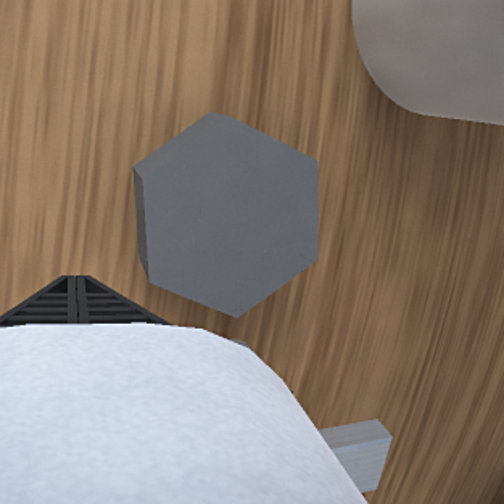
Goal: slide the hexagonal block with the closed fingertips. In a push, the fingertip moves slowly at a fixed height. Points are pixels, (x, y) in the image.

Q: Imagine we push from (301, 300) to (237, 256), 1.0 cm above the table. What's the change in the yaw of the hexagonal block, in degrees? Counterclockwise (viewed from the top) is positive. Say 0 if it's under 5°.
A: -16
